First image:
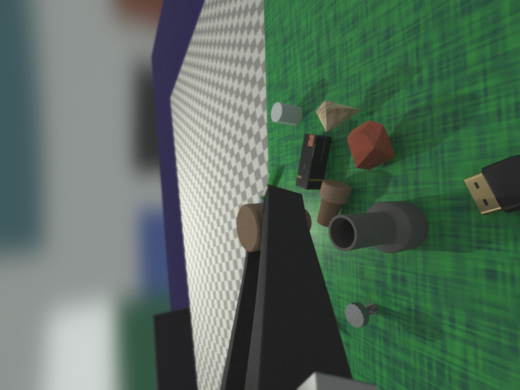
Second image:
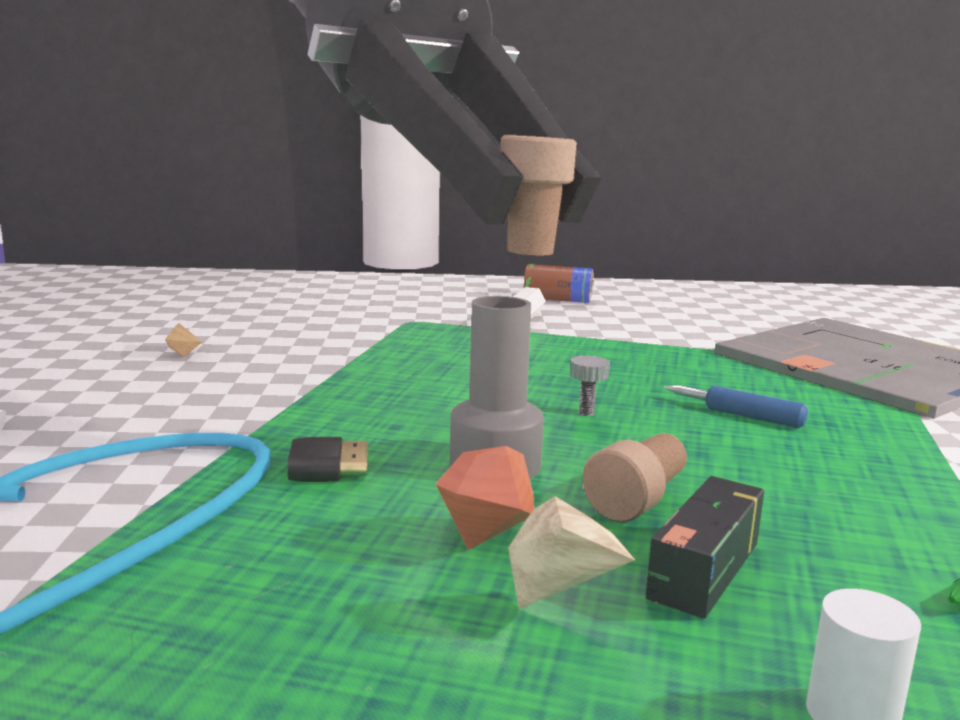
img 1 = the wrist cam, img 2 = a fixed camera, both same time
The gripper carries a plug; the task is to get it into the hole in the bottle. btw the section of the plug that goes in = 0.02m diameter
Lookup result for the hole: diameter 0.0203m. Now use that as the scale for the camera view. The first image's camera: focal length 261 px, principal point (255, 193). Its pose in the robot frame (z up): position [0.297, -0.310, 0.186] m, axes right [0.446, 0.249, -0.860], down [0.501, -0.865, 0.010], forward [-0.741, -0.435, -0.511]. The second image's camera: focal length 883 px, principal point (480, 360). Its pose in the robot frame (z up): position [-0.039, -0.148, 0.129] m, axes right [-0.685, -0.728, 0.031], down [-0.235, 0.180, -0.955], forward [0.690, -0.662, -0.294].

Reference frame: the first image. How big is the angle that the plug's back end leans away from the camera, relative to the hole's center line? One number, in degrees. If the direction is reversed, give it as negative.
1

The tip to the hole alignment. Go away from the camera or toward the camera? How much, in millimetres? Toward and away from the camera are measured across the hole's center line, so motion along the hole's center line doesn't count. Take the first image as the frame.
Toward, 11 mm

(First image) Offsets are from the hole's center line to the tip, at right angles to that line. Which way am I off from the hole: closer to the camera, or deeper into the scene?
Deeper into the scene.

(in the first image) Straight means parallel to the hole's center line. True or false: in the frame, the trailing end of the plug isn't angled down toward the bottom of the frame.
False

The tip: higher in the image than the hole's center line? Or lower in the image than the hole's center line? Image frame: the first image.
Higher

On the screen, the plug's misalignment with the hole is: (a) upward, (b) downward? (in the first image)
(a) upward
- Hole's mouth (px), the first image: (341, 232)
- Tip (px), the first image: (302, 221)
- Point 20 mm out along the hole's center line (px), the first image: (319, 235)
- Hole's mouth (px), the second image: (501, 302)
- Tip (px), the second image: (530, 251)
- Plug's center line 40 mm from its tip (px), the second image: (538, 144)
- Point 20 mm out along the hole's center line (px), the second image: (503, 253)
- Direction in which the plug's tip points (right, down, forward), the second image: [-0.06, 0.96, 0.27]
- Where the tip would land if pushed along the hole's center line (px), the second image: (527, 310)
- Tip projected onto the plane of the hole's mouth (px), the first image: (327, 219)
